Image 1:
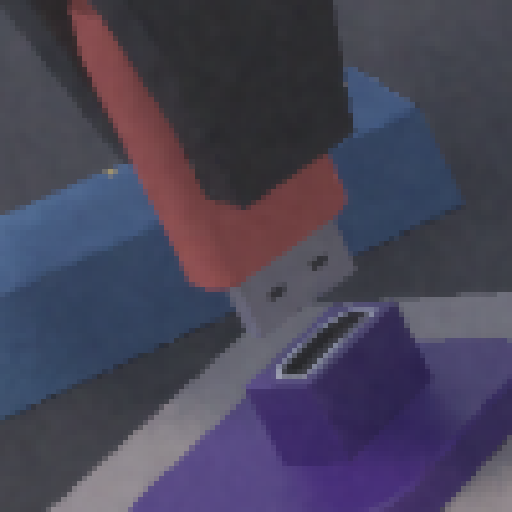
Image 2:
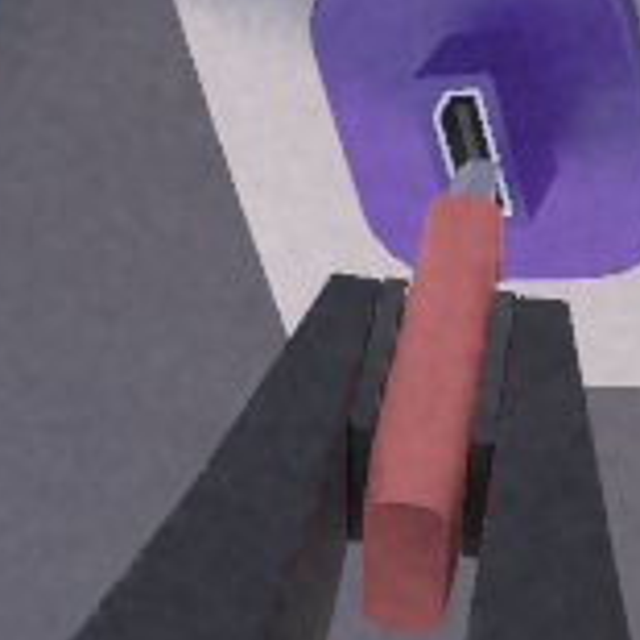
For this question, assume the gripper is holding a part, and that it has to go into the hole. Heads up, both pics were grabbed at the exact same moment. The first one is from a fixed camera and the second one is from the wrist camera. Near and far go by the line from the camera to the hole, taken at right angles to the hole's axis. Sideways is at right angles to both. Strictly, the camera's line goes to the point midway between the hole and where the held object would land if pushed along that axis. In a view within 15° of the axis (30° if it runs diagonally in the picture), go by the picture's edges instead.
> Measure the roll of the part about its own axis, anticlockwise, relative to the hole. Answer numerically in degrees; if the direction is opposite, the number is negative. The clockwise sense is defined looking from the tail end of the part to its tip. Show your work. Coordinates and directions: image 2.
Across its tip, its midline runs from (451, 209) to (494, 214)
Matched to the hole, that would run from (451, 214) to (494, 208)
So it's rolled about 19° clockwise
Final answer: -19
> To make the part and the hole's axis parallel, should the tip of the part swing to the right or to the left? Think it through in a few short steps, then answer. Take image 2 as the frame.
Tip at (472, 211)
30 mm back along its center line: (432, 425)
If it were straight, that would be at (360, 392)
The difference has a component of 78.3 px to the right
At about 11.79 px/mm, that's 78.3 / 11.79 = 6.6 mm
Its tail end leans asin(6.6 / 30) = 13° that way, so its tip points to the left
Final answer: right
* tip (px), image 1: (297, 299)
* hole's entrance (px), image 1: (321, 344)
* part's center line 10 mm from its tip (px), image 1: (267, 233)
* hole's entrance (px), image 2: (470, 154)
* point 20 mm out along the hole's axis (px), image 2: (403, 257)
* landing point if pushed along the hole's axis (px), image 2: (495, 174)
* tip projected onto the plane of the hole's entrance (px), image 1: (325, 354)
